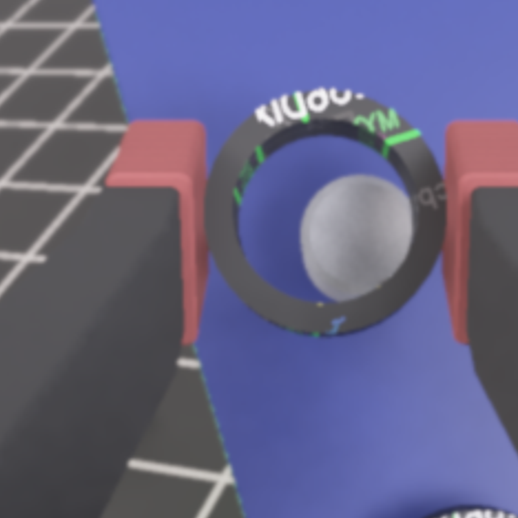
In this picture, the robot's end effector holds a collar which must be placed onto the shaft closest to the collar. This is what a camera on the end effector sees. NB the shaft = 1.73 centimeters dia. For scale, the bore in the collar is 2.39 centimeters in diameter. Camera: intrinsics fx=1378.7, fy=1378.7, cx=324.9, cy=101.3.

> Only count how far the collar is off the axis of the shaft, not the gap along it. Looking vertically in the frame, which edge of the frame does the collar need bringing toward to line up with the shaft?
The bottom edge

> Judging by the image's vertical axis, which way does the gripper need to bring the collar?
Down

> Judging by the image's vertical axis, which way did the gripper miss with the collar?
Up

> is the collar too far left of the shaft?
yes

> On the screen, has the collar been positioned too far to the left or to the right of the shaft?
It has been positioned too far to the left.
